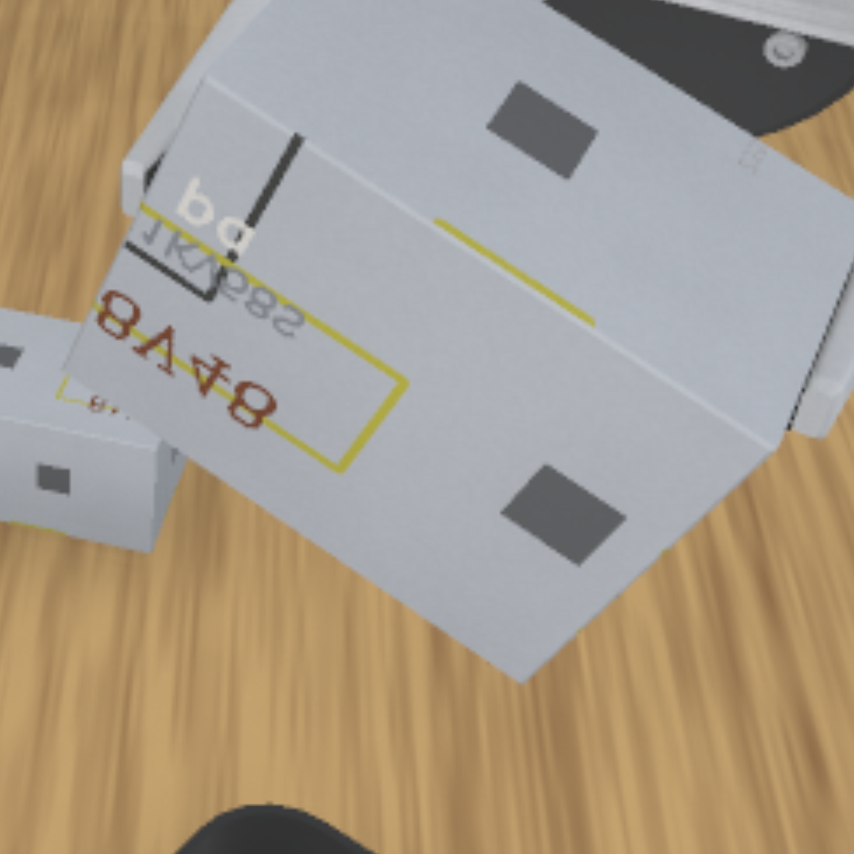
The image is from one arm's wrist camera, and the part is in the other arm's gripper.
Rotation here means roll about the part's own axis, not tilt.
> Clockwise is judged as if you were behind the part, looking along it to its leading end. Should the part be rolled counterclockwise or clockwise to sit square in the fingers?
clockwise
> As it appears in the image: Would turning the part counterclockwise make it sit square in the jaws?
yes
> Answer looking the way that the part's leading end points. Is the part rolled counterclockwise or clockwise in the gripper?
counterclockwise
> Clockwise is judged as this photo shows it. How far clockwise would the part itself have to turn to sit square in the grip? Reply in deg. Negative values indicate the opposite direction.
-21
